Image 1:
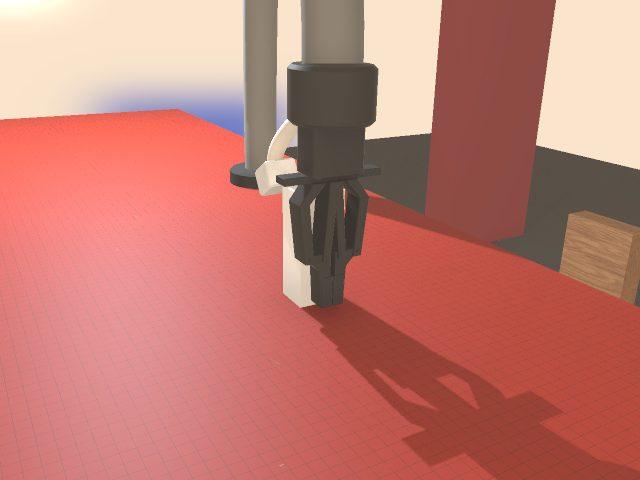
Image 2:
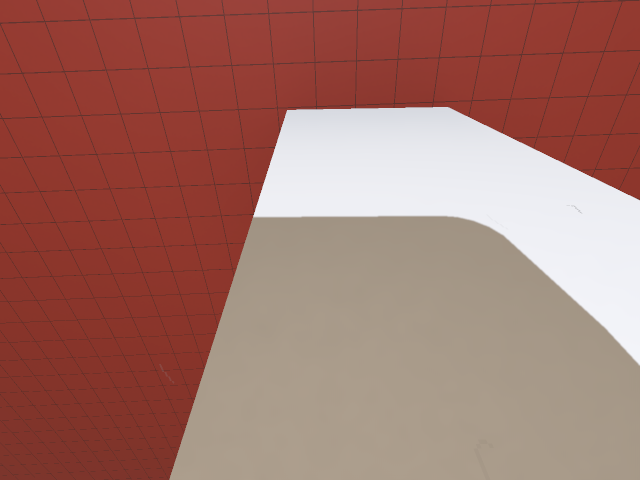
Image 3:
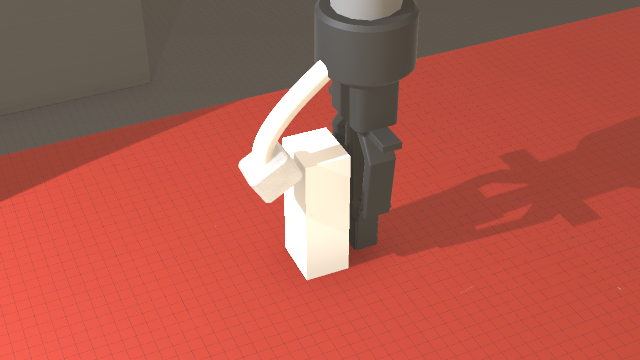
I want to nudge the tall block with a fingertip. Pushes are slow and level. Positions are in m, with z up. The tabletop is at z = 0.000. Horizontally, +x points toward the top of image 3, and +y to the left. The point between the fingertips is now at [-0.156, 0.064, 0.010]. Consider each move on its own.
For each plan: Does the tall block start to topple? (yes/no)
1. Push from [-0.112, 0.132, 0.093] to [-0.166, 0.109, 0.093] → yes
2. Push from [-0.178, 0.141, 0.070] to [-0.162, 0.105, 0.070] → yes
